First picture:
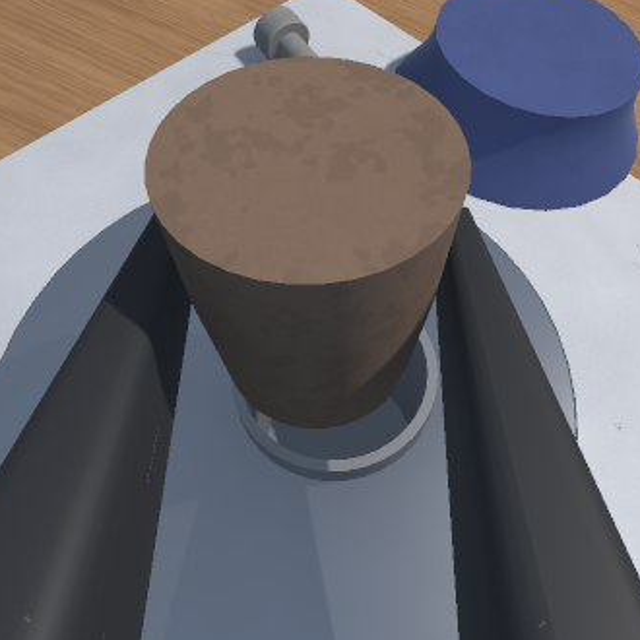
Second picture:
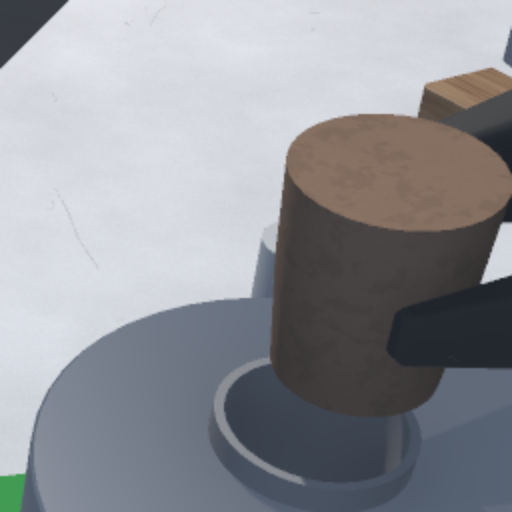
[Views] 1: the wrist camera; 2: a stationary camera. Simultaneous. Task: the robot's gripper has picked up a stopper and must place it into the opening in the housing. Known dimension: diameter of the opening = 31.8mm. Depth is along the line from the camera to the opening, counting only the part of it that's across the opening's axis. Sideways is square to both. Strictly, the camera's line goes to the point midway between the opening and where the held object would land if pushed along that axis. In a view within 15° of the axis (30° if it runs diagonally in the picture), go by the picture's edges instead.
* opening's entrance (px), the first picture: (334, 368)
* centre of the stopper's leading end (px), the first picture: (317, 343)
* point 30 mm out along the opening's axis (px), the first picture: (329, 270)
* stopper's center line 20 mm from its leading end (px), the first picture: (314, 261)
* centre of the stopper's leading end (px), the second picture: (353, 363)
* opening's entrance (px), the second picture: (316, 419)
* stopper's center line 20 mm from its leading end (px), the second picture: (375, 266)
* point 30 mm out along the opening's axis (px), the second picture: (357, 279)
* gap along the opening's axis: 13.7 mm
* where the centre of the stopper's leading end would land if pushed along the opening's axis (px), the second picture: (335, 425)
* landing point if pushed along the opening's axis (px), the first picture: (321, 380)
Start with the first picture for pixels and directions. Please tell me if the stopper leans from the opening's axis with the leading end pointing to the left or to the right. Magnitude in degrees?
1° left
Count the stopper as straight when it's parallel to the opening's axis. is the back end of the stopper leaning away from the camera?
yes
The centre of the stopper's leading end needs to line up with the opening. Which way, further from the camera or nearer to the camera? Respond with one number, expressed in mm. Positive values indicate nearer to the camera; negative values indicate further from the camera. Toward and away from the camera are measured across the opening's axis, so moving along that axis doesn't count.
-2.1
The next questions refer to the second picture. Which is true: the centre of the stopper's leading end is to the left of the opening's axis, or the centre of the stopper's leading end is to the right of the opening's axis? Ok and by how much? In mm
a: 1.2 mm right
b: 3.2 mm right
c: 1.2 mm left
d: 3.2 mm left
b
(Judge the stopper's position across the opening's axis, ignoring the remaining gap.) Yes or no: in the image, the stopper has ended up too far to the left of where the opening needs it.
No
